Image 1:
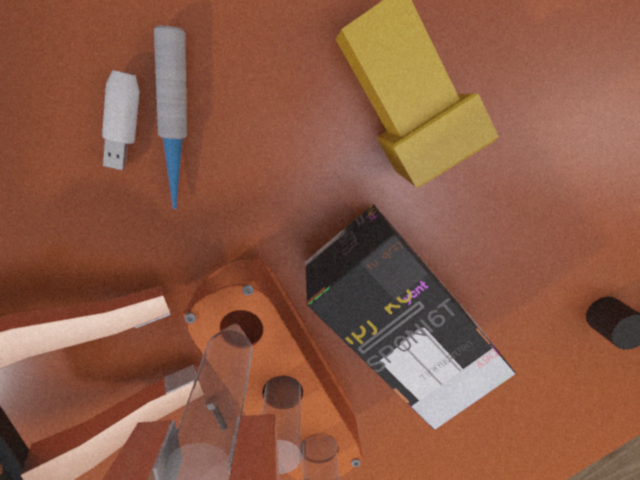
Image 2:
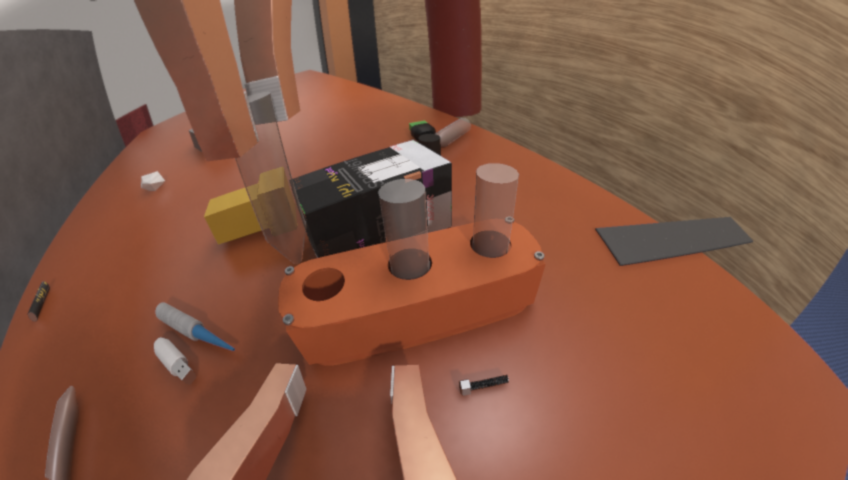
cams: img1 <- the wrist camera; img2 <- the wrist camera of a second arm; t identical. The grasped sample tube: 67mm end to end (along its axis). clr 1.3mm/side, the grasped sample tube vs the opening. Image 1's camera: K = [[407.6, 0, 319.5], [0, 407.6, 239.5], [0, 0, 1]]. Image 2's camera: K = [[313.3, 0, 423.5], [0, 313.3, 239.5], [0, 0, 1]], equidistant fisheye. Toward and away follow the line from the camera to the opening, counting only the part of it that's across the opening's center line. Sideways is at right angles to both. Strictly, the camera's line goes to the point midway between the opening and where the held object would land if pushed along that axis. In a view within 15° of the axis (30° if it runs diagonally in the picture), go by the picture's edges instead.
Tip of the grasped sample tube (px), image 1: (235, 328)
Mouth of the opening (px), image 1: (241, 329)
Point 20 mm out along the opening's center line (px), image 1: (234, 356)
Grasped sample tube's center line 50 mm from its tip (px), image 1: (212, 420)
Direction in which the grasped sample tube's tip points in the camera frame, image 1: [-0.06, -0.32, 0.94]
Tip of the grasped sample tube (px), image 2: (297, 260)
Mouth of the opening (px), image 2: (323, 283)
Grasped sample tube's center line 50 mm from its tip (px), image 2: (257, 147)
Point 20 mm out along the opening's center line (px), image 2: (309, 248)
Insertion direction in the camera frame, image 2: [0.05, 0.77, 0.64]
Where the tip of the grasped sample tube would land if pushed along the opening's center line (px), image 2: (306, 282)
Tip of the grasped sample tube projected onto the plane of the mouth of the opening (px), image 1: (239, 313)

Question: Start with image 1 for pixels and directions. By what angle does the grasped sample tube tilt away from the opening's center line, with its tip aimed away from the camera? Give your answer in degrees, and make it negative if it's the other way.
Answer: 0

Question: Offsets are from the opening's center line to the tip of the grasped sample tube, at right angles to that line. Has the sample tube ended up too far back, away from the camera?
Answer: No

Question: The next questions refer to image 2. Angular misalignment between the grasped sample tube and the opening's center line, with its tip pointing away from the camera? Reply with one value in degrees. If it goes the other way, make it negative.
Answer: -1

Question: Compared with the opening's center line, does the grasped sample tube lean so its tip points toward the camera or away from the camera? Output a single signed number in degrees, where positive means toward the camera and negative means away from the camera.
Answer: 1
